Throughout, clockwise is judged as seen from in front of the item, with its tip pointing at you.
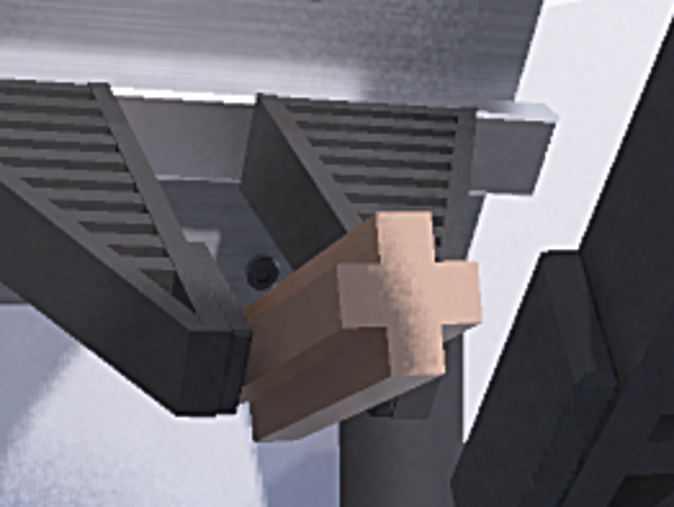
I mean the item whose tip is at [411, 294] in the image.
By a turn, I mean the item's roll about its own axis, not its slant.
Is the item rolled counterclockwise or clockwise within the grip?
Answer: counterclockwise
